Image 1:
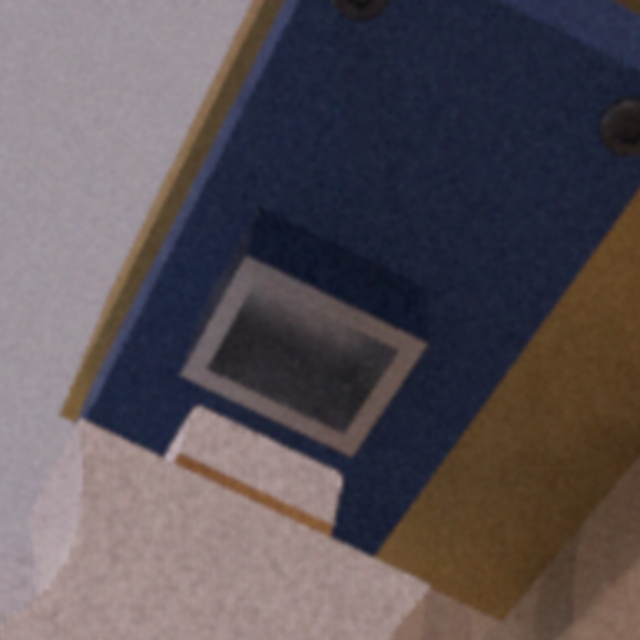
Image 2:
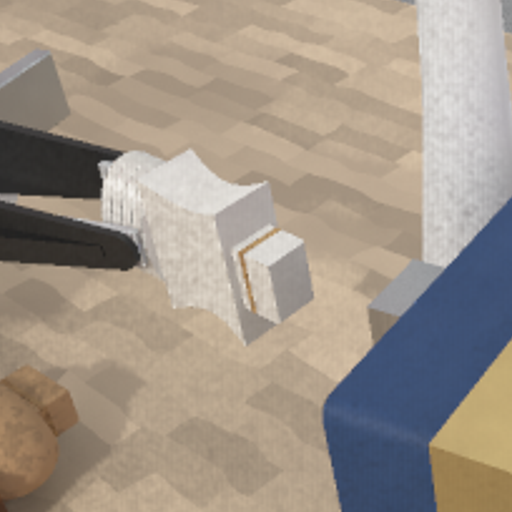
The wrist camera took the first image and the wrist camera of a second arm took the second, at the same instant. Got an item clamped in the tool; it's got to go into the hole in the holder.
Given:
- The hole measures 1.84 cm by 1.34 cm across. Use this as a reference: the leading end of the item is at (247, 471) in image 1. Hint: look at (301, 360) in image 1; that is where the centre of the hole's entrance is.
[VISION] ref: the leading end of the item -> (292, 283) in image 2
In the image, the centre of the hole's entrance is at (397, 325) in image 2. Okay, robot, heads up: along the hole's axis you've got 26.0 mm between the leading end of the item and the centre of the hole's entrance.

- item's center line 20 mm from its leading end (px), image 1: (203, 623)
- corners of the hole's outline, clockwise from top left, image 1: (255, 280), (399, 350), (344, 434), (205, 369)
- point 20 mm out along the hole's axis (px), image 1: (284, 459)
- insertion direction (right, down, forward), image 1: [0.17, -0.54, 0.82]
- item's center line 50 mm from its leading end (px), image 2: (143, 212)
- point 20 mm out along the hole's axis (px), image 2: (319, 302)
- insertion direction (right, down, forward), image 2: [0.89, 0.26, -0.37]
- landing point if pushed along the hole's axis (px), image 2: (393, 312)
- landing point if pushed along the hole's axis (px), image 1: (273, 341)
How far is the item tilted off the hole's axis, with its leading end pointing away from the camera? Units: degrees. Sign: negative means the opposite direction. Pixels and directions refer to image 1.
-9
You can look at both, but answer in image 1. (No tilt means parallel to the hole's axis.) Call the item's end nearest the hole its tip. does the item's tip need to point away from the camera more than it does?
yes
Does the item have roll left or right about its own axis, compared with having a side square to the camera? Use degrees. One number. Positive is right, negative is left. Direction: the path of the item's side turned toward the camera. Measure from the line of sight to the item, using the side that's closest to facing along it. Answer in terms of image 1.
+13
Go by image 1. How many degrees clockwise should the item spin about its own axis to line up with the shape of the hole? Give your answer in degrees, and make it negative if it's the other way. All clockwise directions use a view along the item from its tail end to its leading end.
0
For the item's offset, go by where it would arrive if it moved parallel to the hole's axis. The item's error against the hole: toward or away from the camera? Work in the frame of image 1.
Toward
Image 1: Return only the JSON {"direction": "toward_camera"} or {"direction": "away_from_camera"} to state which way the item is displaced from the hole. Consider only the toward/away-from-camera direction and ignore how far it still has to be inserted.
{"direction": "toward_camera"}
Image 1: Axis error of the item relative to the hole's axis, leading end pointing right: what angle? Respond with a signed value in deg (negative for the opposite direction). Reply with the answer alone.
+3
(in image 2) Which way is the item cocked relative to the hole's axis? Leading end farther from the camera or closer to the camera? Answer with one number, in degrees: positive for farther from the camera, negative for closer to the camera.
-6
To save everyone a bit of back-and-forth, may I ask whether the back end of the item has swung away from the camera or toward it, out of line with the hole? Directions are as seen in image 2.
Away
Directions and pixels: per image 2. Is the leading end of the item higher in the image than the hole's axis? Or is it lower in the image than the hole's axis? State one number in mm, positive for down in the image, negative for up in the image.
-2.4
